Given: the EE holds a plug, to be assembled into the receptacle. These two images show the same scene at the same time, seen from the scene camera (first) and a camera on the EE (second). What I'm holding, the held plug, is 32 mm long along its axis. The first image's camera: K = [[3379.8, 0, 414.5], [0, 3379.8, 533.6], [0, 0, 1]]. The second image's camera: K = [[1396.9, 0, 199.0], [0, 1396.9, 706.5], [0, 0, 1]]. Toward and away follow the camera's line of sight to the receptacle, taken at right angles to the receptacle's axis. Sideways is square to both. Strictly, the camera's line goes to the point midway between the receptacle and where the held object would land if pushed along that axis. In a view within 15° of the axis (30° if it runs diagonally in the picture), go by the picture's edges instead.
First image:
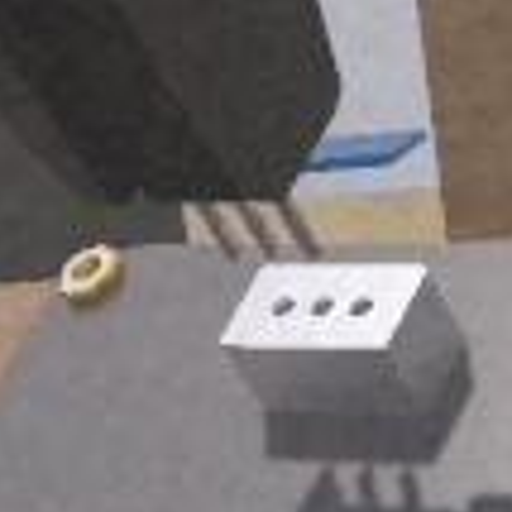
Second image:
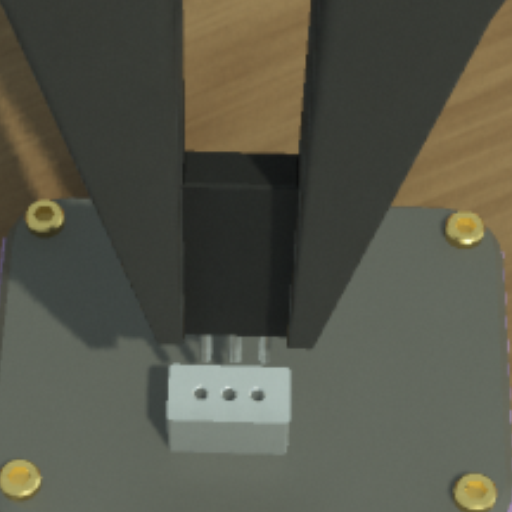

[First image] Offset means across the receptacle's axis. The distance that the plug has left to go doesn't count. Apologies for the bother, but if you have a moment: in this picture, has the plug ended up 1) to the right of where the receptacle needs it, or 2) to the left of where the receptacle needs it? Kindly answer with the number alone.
2
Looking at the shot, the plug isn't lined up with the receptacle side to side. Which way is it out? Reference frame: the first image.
Left
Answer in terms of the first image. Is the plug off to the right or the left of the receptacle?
It's off to the left.
